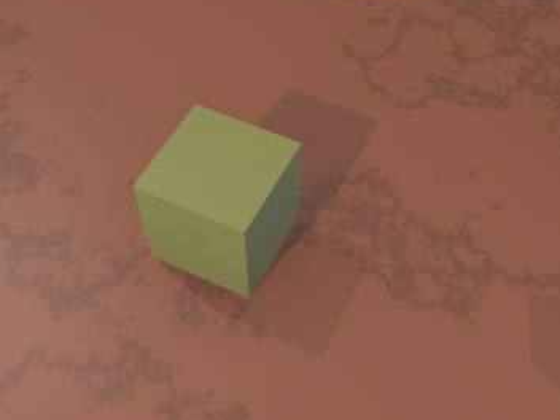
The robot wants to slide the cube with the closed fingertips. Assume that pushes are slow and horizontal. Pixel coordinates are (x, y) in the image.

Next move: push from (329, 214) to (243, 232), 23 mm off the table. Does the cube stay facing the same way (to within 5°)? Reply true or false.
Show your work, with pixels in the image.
In the image, it goes mostly left.
The center of mass is at (222, 202). Projected to the push's height, it's at (220, 181).
The push's line passes below the center of mass.
Pushing left, below the center of mass, turns it clockwise.
Answer: false
